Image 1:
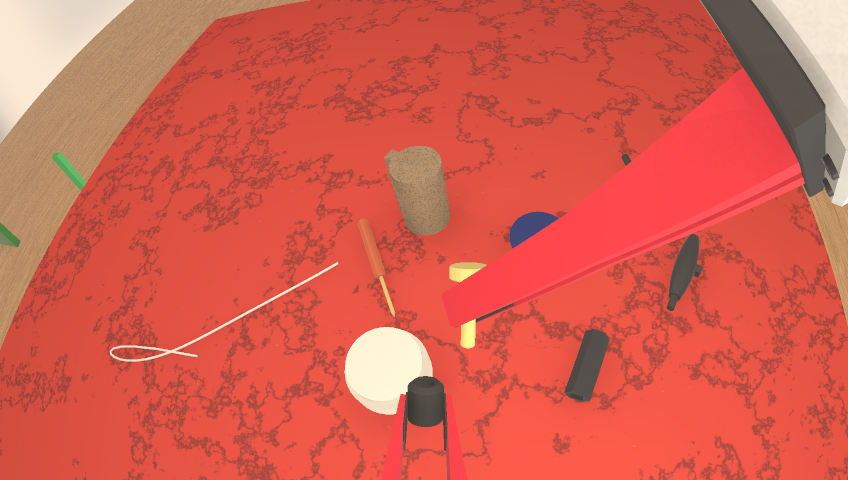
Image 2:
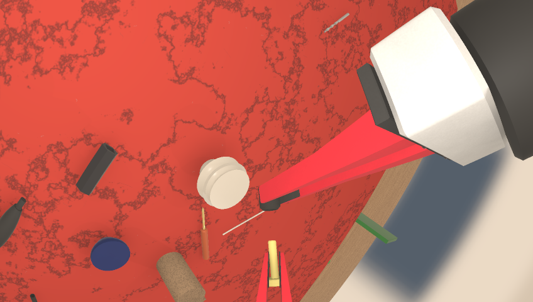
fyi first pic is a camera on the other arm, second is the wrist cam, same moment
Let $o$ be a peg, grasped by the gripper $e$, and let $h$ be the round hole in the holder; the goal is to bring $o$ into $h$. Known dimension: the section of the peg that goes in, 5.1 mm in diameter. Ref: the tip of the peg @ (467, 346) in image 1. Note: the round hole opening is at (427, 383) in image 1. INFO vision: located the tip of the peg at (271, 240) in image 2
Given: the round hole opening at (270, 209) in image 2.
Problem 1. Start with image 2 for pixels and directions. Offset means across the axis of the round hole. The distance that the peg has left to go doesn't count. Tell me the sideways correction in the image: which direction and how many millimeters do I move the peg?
Right, 1 mm
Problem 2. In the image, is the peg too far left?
Yes
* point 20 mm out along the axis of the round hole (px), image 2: (272, 237)
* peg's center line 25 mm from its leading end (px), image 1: (469, 277)
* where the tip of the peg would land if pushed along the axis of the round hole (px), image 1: (464, 402)
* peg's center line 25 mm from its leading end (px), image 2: (275, 278)
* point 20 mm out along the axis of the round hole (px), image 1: (428, 337)
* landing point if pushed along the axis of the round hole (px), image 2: (269, 205)
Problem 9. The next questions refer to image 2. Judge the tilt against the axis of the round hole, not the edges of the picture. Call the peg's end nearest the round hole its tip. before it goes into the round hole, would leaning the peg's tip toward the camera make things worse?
yes
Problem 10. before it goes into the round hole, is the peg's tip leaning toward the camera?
yes
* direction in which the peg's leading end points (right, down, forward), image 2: [-0.08, -0.95, 0.30]
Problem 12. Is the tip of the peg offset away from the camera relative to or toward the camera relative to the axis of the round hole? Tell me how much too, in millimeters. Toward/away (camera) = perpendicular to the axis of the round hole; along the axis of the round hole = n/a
toward, 21 mm
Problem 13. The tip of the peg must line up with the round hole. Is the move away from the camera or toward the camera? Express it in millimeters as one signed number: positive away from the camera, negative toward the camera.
21
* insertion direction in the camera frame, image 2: [-0.08, -0.94, 0.33]
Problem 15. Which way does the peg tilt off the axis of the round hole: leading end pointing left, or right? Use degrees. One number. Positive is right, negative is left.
0
